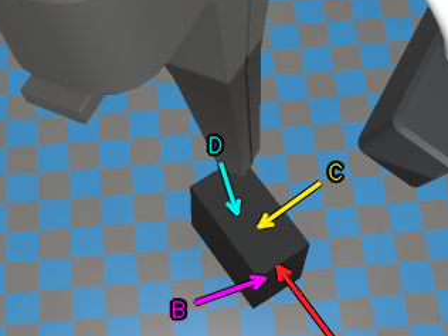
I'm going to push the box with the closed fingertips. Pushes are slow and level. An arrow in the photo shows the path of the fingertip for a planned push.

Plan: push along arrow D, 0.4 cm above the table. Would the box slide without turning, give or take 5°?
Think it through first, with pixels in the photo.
The push goes from [221, 164] to [236, 213].
In the photo, it goes mostly down.
The center of mass is at [247, 233]. Projected to the push's height, it's at [245, 248].
The push's line passes through the center of mass.
Pushing down, through the center of mass, slides it with almost no turn.
Answer: Yes.
